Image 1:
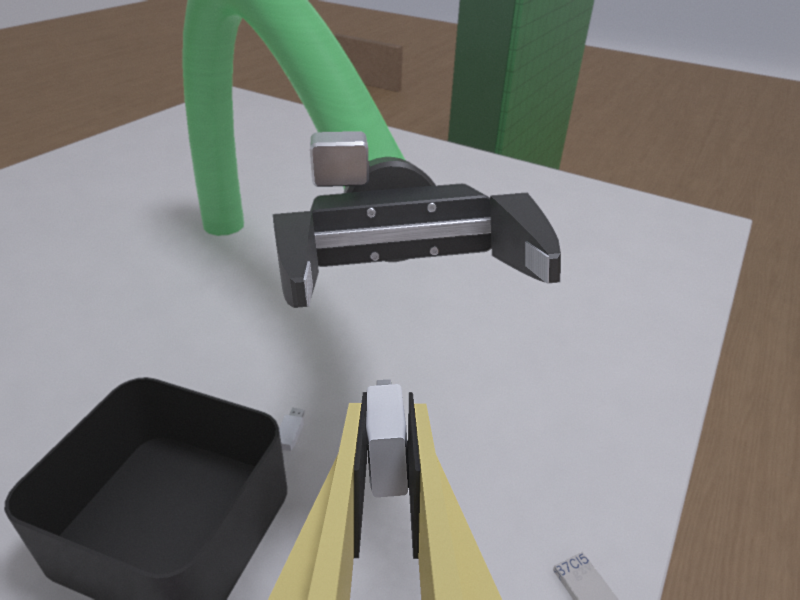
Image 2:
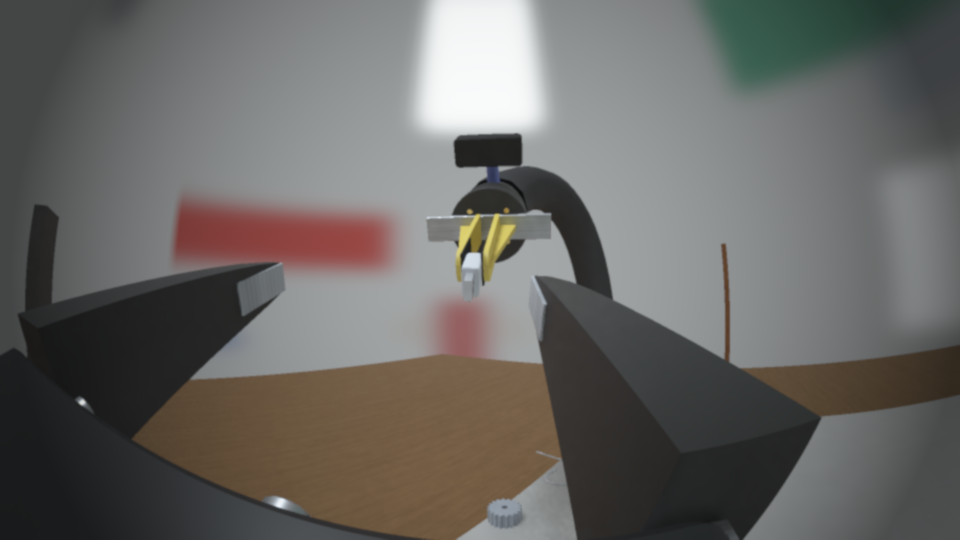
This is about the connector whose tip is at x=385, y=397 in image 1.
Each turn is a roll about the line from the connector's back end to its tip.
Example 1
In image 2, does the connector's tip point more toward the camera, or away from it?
toward

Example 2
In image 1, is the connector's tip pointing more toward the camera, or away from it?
away

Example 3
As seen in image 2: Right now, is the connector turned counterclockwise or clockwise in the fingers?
clockwise
